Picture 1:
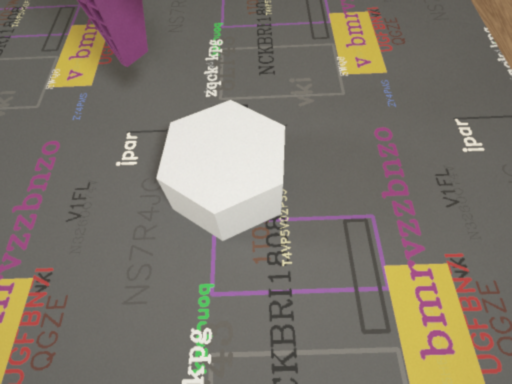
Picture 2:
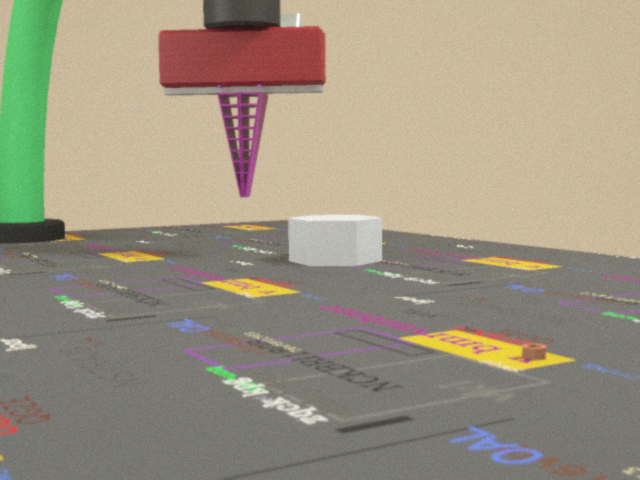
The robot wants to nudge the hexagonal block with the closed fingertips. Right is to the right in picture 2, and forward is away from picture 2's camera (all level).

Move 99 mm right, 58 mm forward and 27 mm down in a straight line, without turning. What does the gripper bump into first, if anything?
Nothing
